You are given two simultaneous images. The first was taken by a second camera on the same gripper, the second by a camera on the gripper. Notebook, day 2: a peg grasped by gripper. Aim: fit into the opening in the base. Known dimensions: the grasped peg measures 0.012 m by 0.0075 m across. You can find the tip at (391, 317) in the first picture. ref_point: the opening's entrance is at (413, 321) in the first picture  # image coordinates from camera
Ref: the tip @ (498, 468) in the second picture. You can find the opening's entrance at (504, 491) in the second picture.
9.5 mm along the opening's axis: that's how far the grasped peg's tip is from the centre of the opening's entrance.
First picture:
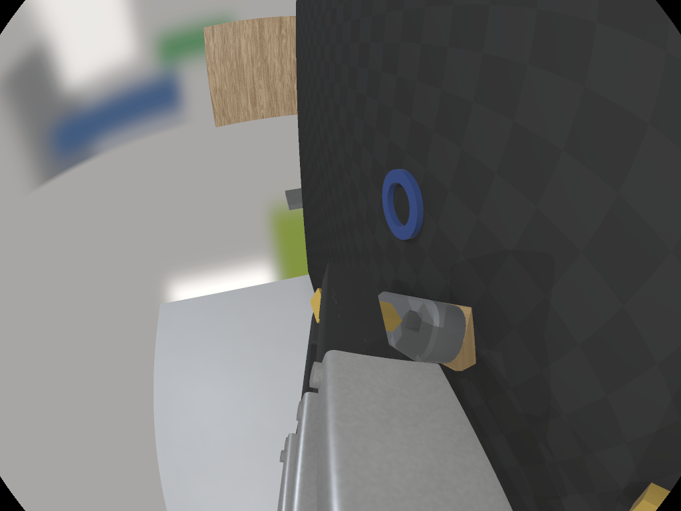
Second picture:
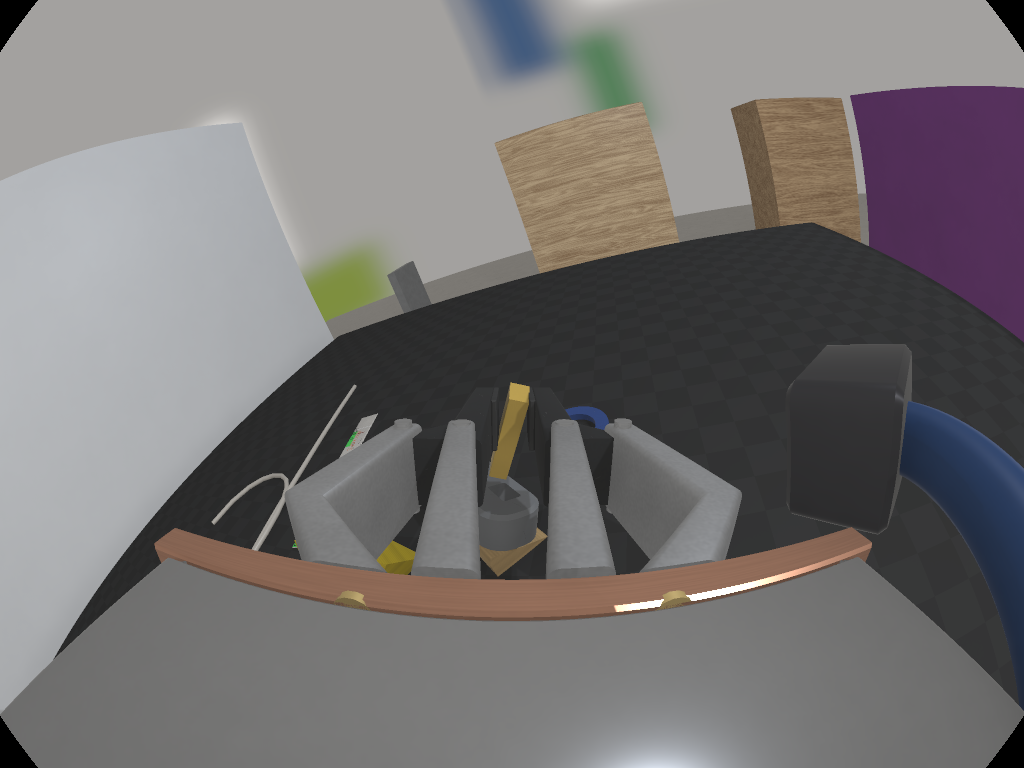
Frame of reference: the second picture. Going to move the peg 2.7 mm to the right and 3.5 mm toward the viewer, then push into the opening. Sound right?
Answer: Not yet. Tilt the peg's tail end 10 deg to the left and 16 deg away from the viewer, pivoting on its tip. Turn it 34 deg anticlockwise, as seen from its tail end. Then make that move, and slide it straight in.

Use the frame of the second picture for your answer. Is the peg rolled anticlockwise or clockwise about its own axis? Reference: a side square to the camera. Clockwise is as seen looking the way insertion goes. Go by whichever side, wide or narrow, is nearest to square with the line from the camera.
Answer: anticlockwise

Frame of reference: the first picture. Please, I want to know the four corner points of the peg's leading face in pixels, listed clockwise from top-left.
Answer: (390, 302), (402, 320), (392, 331), (382, 313)

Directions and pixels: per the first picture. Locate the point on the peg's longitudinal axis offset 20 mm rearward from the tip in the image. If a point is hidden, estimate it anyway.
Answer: (358, 312)

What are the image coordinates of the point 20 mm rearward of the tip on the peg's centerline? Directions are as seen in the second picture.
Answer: (508, 432)

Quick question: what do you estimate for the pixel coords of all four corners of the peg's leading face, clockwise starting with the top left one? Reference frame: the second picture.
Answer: (491, 457), (507, 461), (506, 479), (488, 476)

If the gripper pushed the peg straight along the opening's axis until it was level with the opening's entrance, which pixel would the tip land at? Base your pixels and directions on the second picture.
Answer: (498, 487)

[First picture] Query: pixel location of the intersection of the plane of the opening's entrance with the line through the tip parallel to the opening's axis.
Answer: (408, 320)

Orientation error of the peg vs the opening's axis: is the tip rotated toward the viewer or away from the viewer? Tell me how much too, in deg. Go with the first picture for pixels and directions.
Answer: 19 deg away

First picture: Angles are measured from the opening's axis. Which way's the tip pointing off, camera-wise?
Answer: Away from the camera.
